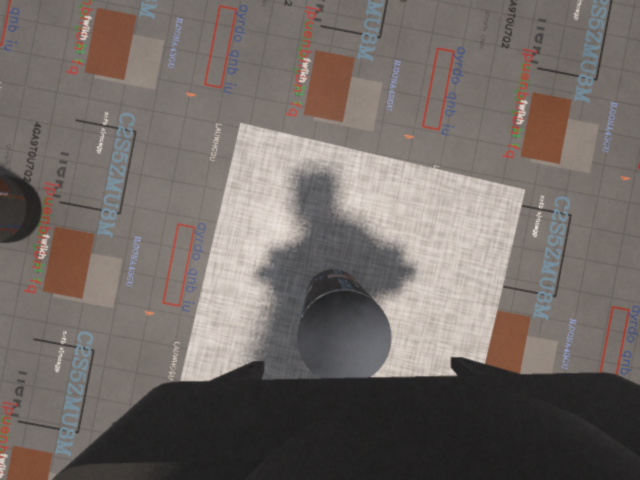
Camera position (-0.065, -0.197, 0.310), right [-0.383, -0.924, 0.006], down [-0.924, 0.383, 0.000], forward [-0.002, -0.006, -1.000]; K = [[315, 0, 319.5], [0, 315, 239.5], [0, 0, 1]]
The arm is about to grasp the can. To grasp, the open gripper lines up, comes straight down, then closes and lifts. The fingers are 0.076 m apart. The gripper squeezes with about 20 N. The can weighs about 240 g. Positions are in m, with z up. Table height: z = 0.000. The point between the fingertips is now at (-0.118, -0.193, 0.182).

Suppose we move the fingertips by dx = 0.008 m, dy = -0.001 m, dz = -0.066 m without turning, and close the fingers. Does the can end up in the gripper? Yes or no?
Yes

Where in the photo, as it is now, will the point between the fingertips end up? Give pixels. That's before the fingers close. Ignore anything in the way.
(341, 309)

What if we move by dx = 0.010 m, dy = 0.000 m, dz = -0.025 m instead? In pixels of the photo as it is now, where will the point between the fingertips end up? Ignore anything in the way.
(343, 324)

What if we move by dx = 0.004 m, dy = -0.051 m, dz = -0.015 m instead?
(453, 300)

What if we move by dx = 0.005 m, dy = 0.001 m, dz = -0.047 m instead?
(342, 323)

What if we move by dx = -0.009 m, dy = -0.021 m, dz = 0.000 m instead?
(413, 365)
